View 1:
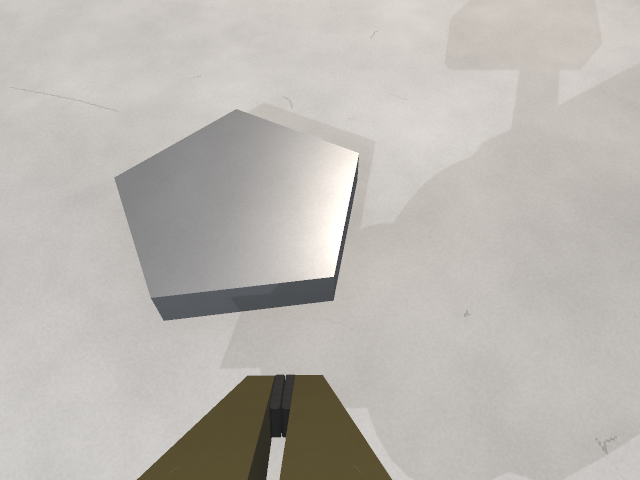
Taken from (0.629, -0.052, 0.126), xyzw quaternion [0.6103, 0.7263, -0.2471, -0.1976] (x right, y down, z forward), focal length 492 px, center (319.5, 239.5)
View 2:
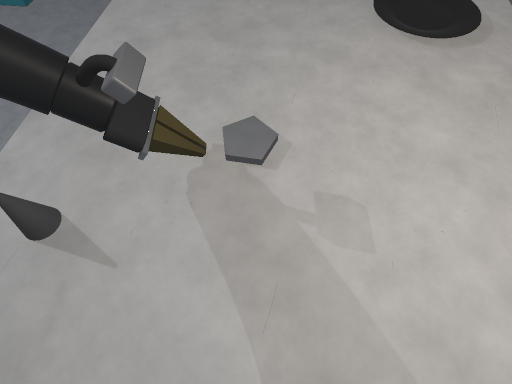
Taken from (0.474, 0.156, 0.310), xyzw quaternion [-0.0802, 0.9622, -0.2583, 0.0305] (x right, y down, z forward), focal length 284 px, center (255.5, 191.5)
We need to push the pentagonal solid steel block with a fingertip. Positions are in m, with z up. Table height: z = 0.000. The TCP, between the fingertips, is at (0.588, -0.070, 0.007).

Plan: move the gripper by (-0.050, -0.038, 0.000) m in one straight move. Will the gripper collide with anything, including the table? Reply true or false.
true
